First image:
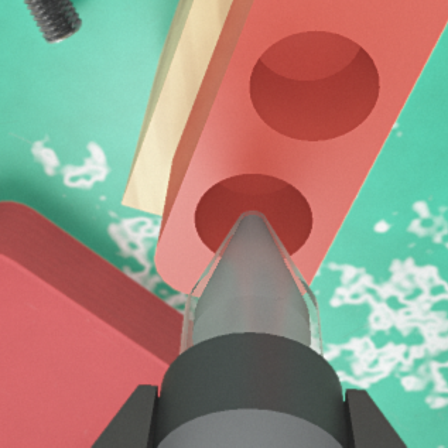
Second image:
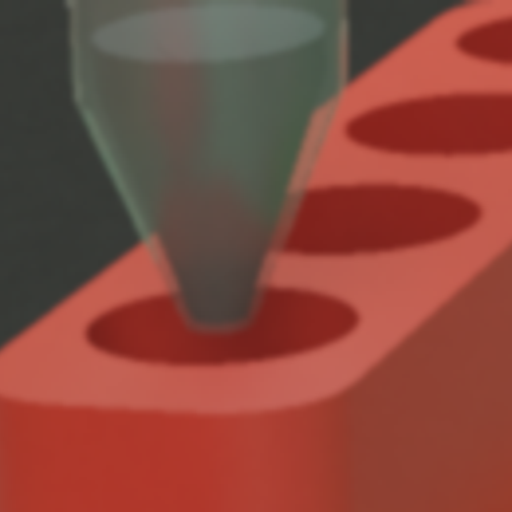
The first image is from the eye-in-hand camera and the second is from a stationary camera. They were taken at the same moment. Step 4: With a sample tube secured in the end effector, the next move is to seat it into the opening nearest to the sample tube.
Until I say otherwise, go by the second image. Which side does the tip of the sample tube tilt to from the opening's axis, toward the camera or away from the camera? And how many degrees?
0°
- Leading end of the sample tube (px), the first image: (252, 221)
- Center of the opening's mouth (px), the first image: (253, 221)
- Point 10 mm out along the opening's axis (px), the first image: (253, 255)
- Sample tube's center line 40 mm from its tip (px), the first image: (251, 389)
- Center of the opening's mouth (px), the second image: (221, 325)
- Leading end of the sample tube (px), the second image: (219, 323)
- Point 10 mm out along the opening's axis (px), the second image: (217, 229)
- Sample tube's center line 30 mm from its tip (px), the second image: (208, 33)
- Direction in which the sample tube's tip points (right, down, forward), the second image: [0.08, 0.91, 0.41]
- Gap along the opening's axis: 0 mm
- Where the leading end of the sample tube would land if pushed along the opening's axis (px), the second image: (219, 325)
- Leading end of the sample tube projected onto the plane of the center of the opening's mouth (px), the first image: (252, 221)
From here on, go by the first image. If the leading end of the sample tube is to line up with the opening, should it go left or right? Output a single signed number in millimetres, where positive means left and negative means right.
0
